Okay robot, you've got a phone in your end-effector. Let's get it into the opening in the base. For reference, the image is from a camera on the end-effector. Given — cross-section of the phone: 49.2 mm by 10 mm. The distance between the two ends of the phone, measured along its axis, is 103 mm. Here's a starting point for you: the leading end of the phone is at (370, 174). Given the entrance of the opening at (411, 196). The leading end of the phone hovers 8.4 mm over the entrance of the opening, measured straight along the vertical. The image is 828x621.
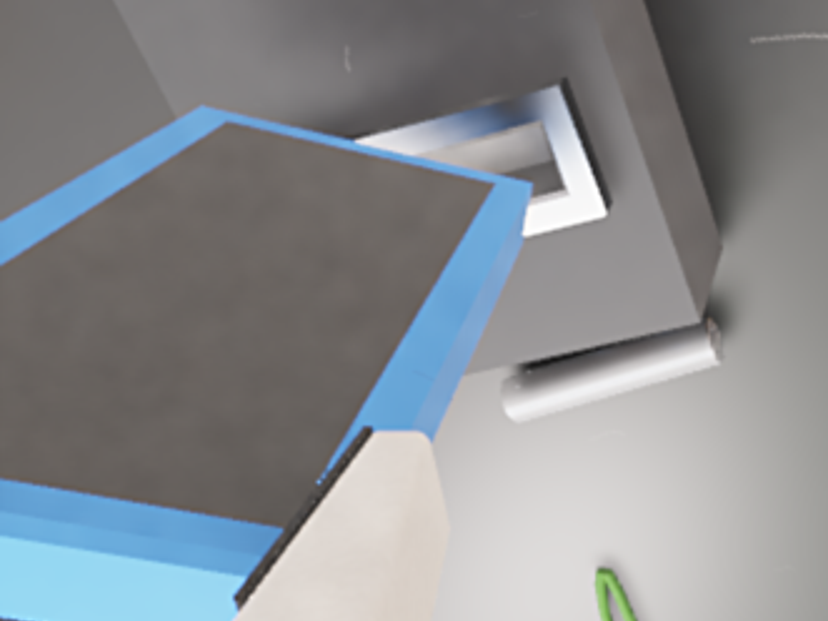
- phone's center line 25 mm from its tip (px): (319, 227)
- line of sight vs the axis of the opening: 29 degrees
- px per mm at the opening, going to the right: 5.9
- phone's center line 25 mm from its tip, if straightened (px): (299, 233)
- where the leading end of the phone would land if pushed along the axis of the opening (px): (390, 157)

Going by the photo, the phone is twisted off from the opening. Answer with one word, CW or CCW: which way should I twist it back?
CCW

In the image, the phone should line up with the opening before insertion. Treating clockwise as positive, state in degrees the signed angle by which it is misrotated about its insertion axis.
+30°

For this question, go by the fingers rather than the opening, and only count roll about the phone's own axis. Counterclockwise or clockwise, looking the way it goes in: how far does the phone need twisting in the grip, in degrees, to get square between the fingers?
counterclockwise, 17 degrees

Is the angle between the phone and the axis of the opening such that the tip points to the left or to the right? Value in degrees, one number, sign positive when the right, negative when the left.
-7

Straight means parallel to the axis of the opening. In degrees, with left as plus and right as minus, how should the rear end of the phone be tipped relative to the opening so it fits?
+7°

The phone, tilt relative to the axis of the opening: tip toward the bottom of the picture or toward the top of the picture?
down

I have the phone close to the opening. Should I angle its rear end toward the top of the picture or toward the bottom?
Bottom

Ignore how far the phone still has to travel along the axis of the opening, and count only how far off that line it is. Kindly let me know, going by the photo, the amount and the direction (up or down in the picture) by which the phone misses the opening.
Up, 6.5 mm
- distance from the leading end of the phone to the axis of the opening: 6.9 mm
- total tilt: 7 degrees
